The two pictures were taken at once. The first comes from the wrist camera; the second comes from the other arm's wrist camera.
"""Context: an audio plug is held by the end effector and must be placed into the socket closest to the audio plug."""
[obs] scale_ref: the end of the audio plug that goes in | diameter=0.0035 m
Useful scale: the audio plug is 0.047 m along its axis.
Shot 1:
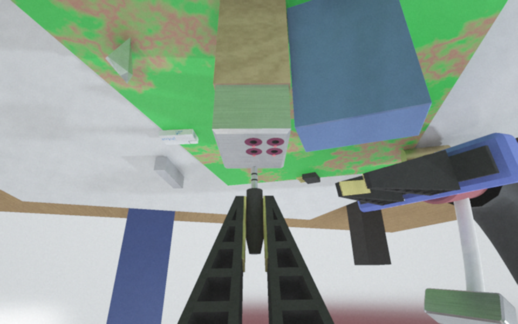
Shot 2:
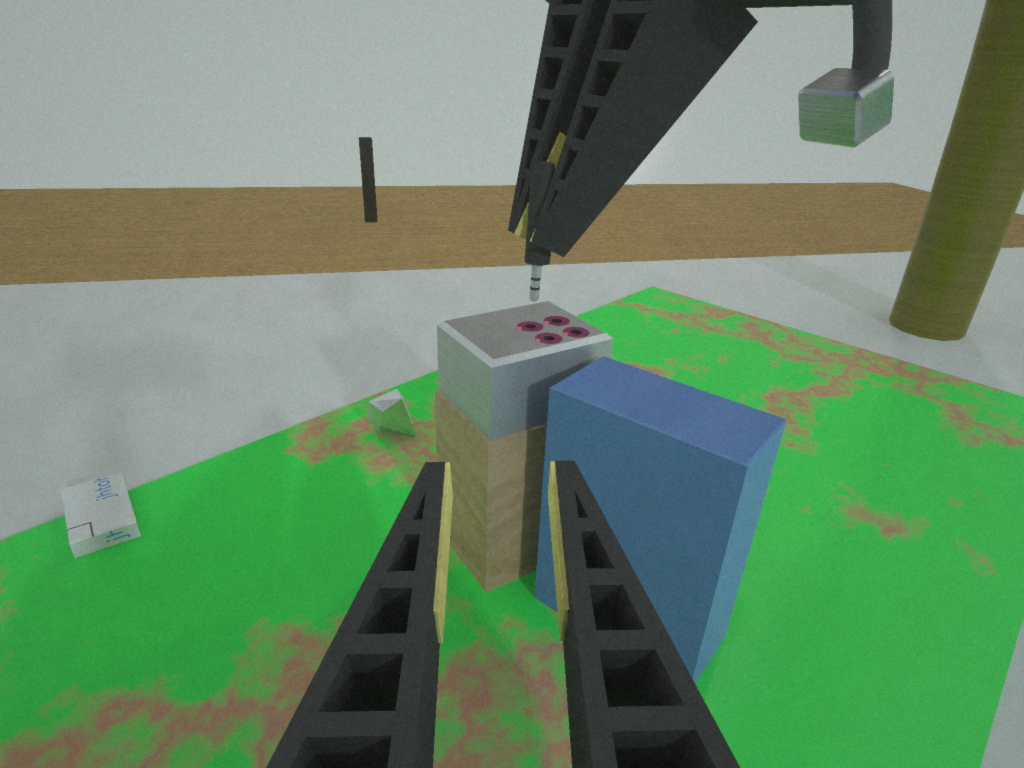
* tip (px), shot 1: [254, 167]
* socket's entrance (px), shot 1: [253, 151]
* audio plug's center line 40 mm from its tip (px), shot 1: [254, 239]
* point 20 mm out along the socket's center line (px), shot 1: [253, 184]
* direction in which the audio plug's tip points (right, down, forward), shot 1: [-0.02, -0.91, 0.42]
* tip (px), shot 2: [533, 300]
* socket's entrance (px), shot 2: [530, 326]
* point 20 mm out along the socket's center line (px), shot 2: [533, 273]
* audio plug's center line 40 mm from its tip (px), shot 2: [543, 184]
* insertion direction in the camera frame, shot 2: [-0.04, 0.88, 0.47]
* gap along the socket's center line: 10.1 mm
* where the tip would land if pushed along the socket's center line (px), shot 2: [532, 326]
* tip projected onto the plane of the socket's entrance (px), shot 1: [254, 151]

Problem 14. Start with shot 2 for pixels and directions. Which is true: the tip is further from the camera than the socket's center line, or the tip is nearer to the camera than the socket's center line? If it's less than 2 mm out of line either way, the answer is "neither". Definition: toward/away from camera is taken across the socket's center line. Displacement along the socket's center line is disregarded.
neither

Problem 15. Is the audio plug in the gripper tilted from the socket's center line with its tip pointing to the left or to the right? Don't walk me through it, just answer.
left

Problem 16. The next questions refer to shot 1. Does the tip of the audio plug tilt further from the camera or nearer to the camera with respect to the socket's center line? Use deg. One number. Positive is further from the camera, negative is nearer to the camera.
2
